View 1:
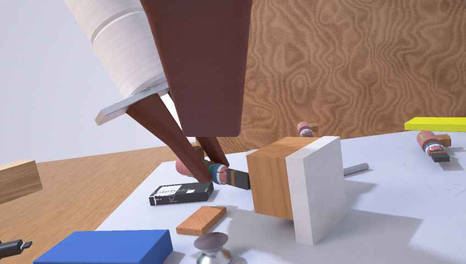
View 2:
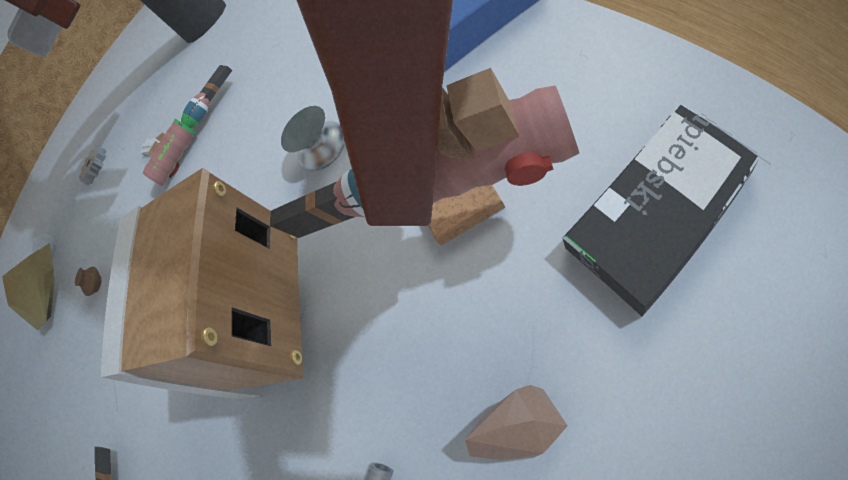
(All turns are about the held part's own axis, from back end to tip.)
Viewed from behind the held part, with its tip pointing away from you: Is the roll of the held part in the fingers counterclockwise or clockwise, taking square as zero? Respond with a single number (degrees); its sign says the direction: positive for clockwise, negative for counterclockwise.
-14
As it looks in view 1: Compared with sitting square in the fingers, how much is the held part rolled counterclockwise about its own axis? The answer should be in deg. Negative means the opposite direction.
-14
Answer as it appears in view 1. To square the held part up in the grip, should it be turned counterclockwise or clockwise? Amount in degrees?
counterclockwise, 14°
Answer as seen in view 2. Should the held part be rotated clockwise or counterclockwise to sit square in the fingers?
clockwise
